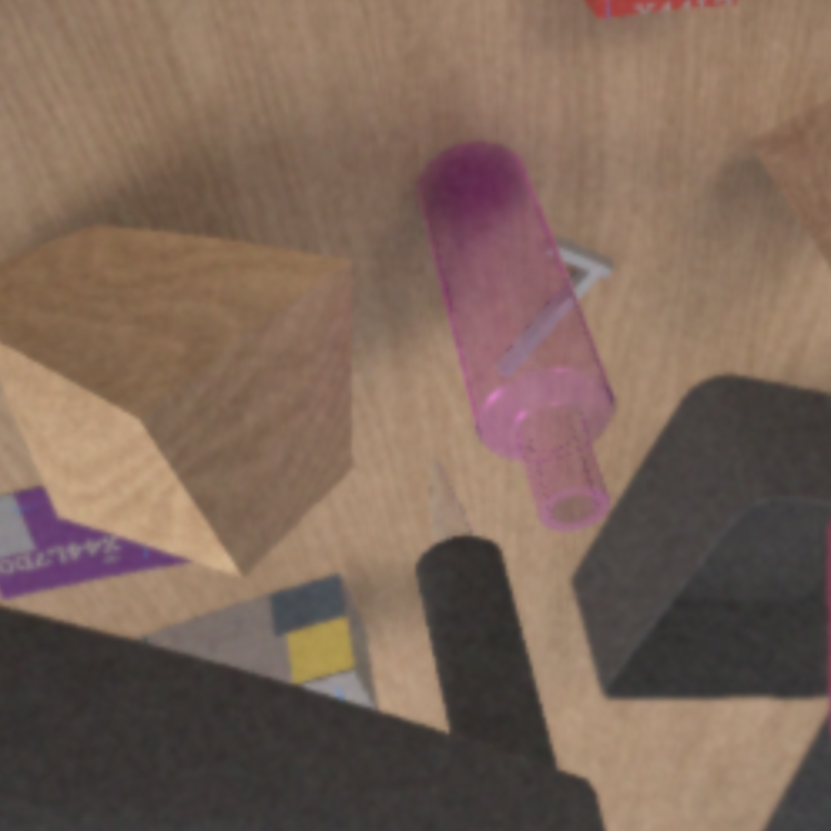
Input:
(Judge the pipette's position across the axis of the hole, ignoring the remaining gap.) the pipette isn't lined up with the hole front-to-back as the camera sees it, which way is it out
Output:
forward, toward the camera
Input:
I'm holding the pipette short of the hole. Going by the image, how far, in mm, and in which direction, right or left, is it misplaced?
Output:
20.4 mm, left
